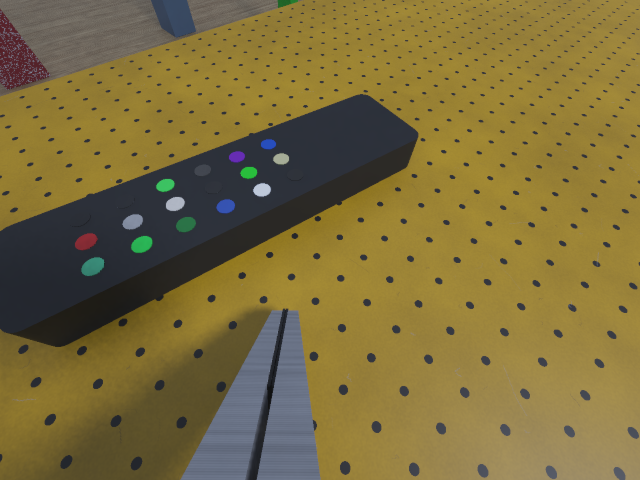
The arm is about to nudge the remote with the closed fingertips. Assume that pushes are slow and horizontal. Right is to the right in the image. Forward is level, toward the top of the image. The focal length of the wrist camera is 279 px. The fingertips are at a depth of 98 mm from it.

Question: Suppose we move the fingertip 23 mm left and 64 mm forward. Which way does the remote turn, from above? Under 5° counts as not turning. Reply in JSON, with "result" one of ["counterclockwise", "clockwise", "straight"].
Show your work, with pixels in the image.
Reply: The push goes from (286, 319) to (246, 185).
In the image, it goes mostly up.
The center of mass is at (244, 191). Projected to the push's height, it's at (246, 195).
The push's line passes through the center of mass.
Pushing up, through the center of mass, slides it with almost no turn.
Answer: {"result": "straight"}
